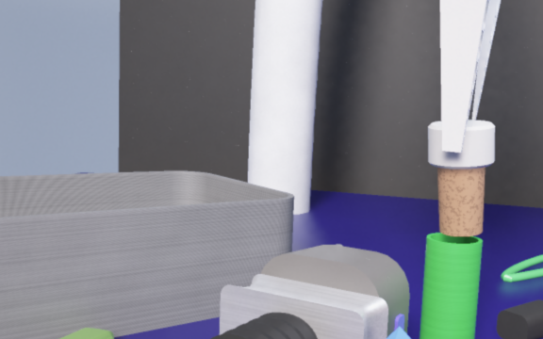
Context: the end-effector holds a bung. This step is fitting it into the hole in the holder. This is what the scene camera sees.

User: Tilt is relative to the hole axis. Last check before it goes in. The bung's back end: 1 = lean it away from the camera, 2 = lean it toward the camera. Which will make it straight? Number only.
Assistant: 1
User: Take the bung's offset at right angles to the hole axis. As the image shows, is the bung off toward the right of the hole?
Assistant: Yes
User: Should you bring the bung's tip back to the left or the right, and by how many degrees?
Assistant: The left, 4°
